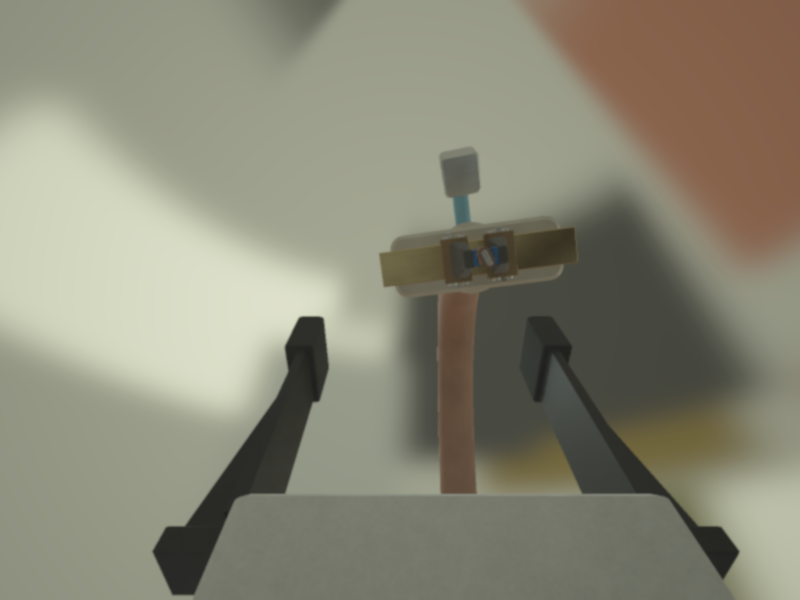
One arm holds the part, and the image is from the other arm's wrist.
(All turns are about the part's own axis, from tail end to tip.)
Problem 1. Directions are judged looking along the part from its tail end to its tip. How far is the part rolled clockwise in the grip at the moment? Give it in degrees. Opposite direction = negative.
18
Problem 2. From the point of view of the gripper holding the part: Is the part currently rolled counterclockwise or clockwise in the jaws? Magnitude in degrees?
clockwise, 18 degrees
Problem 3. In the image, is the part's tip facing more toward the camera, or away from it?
toward
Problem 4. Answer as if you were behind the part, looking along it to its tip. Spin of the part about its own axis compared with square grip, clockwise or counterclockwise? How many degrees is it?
clockwise, 18 degrees
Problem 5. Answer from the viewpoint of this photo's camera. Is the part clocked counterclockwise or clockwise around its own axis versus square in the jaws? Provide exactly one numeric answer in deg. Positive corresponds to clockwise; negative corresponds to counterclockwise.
-18
